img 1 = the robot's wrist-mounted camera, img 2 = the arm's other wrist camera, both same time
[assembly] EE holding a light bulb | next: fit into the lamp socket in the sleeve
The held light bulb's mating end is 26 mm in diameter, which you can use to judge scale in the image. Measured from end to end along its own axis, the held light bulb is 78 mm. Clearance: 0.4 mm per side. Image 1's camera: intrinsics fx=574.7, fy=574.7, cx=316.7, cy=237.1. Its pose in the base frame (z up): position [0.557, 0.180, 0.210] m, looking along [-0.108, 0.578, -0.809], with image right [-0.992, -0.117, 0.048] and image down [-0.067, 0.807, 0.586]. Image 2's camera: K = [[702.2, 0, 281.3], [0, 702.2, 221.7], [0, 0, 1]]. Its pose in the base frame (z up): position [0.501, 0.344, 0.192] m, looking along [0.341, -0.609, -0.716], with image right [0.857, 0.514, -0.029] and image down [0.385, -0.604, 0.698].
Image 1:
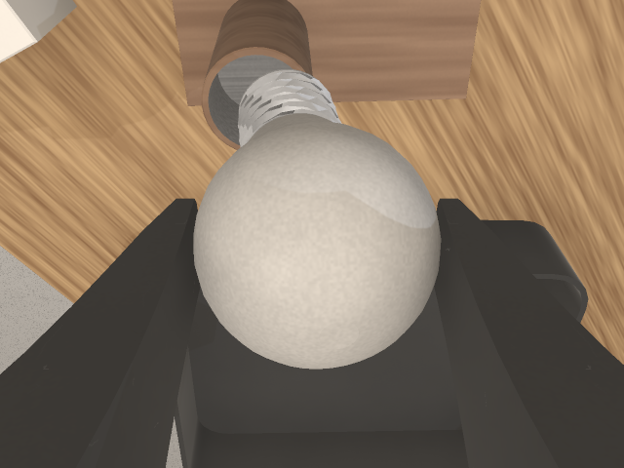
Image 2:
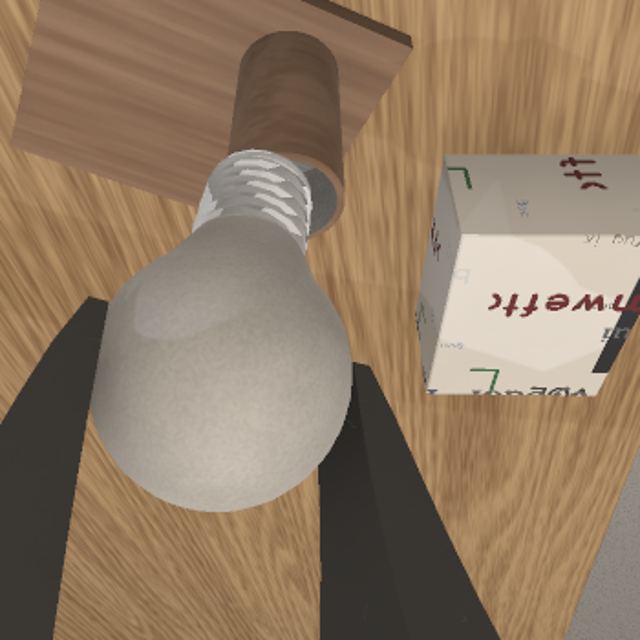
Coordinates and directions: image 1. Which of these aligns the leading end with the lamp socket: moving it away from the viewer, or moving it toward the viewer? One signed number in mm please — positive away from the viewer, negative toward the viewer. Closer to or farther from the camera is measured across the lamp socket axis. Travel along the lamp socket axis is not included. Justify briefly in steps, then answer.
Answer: Image 1: leading end at x=285, y=112, lamp socket at x=258, y=104
Image 2: leading end at x=259, y=191, lamp socket at x=283, y=201
Let g be the gap along the axis, d the offset away from image 1's camera, and s the offset to the right in image 1
s ≈ 7.1 mm
In image 1 it looks 1.3 mm out along the axis: 0.39 g + 0.92 d - 0.05 s = 1.3
In image 2 it looks -2.1 mm out along the axis: 0.68 g - 0.65 d - 0.34 s = -2.1
Solving: g = 1.6 mm, d = 1.1 mm
Answer: -1.1

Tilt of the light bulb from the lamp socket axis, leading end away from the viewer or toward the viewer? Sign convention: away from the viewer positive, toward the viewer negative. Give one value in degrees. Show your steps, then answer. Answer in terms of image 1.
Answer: Leading end at x=285, y=112
50 mm back along its center line: x=313, y=228
If it were straight, that would be at x=286, y=217
The difference has a component of 10.8 px away from the viewer
At about 4.17 px/mm, that's 10.8 / 4.17 = 2.6 mm
Its back end leans asin(2.6 / 50) = 3° that way, so its leading end points toward the viewer
Answer: -3

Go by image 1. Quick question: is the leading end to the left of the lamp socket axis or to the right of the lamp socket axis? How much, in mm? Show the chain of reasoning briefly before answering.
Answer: Leading end at x=285, y=112, lamp socket at x=258, y=104
Gap along the axis ≈ 1.6 mm
Pushed straight in, it lands at x=285, y=110
Its miss has a component of 26.8 px to the right
Scale that way ≈ 3.75 px/mm
Offset = 26.8 / 3.75 = 7.1 mm
Answer: 7.1 mm right
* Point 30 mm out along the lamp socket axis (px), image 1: x=254, y=158
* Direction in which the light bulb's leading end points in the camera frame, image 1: [-0.15, -0.63, 0.76]
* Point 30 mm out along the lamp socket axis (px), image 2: x=279, y=295
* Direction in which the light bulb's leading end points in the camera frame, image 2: [0.10, -0.62, 0.78]
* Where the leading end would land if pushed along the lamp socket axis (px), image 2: x=260, y=187

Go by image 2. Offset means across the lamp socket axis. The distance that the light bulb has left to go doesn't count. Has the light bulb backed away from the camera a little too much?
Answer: No

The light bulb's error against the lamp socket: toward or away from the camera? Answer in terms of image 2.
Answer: Toward

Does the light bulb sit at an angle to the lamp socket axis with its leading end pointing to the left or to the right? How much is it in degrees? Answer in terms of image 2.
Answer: 4° right

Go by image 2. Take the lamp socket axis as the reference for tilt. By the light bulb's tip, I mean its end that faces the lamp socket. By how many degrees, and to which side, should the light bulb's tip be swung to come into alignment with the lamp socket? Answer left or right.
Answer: 4 degrees, left
